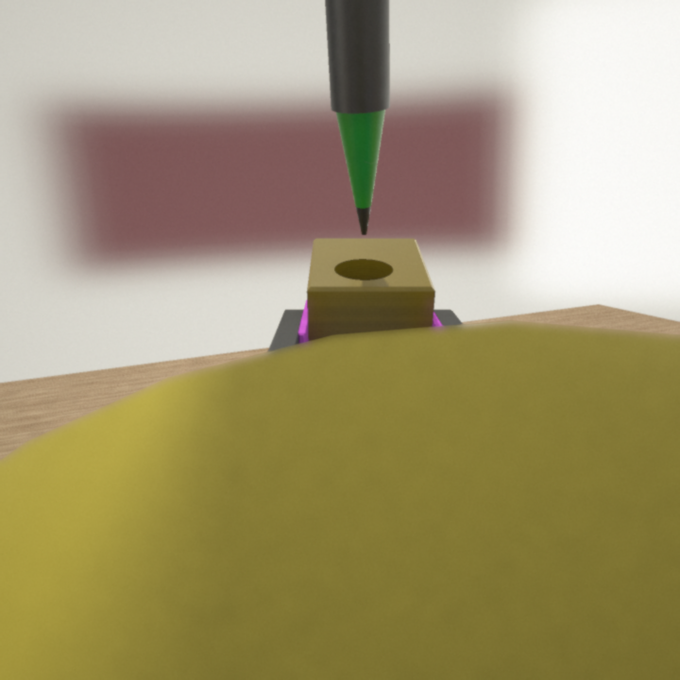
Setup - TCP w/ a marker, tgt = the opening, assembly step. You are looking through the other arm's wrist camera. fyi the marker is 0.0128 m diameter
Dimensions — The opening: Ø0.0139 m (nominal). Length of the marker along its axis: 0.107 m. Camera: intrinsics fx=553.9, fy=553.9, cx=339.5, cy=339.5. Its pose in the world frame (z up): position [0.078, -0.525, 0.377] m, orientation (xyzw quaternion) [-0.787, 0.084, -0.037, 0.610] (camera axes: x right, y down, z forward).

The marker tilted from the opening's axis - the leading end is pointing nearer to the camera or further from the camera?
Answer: further
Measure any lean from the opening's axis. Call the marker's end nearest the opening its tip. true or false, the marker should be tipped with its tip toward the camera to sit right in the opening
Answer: true
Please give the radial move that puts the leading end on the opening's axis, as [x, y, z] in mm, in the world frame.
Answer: [-2.1, -9.1, -2.3]
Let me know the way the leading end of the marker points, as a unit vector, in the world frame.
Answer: [0.06, 0.30, -0.95]
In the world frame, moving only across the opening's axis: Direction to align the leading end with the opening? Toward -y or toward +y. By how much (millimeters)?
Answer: -y, 9.1 mm
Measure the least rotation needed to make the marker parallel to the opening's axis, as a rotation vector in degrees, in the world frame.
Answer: [-4, 4, 1]
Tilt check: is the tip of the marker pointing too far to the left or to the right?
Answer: right
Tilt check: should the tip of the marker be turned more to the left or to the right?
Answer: left
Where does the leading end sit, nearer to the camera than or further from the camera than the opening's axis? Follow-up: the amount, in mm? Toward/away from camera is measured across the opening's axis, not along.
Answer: further, 9.6 mm
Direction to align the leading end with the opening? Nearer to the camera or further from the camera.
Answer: nearer
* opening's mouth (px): (363, 269)
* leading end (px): (364, 234)
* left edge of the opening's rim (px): (334, 268)
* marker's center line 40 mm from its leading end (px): (358, 51)
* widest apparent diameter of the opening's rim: 59 px
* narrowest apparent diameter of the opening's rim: 21 px
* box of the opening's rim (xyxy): [334, 259, 393, 280]
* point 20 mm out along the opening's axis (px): (365, 182)
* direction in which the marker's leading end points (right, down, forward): [0.05, 0.84, 0.54]
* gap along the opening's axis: 5.4 mm
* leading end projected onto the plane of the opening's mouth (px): (363, 255)
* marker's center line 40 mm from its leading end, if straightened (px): (368, 49)
